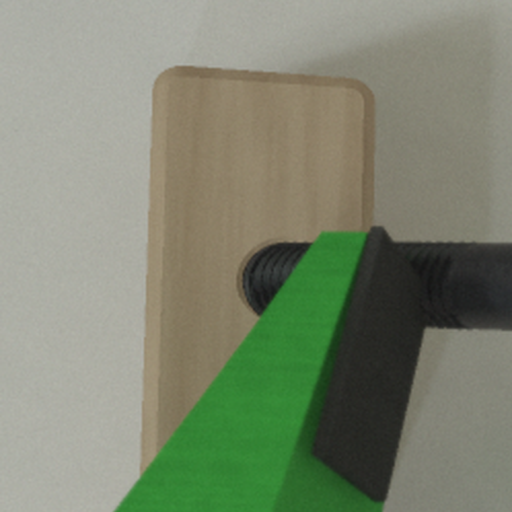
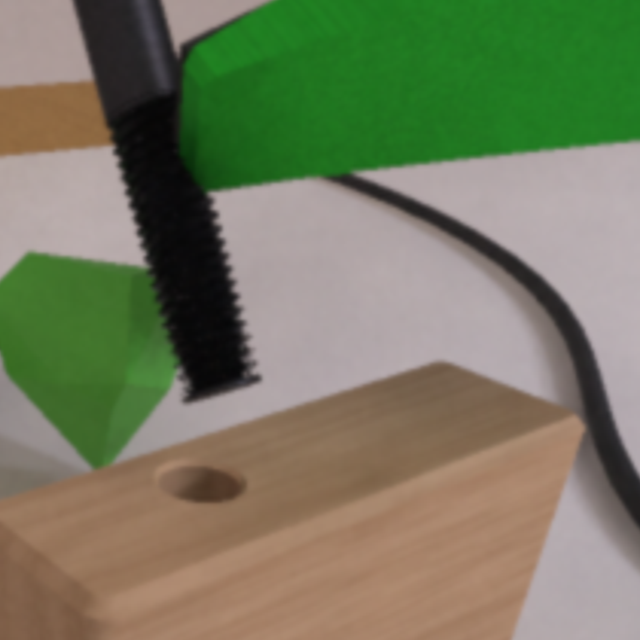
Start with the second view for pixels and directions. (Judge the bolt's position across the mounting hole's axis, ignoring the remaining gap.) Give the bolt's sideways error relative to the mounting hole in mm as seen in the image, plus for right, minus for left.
+1 mm
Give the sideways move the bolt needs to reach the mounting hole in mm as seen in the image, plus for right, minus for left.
-1 mm
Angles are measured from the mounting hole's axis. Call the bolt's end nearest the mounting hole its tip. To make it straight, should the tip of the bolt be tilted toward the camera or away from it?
The tip should be tilted 26° away from the camera.
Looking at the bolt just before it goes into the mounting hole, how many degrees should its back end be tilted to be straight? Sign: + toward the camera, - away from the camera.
+26°
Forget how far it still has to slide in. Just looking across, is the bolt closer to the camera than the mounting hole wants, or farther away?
closer
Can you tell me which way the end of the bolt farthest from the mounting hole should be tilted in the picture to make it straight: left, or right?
Right
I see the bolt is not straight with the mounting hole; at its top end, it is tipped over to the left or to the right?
It is tipped to the left.
